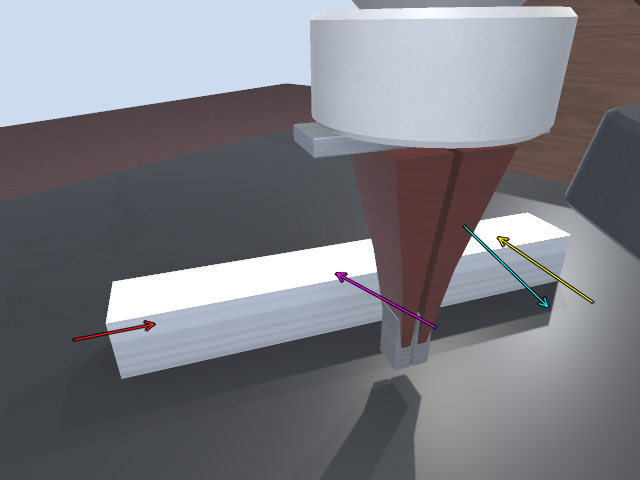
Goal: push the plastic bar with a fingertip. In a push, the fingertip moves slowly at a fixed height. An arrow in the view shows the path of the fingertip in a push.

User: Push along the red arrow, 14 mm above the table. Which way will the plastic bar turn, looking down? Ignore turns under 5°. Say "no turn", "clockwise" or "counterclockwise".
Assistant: no turn
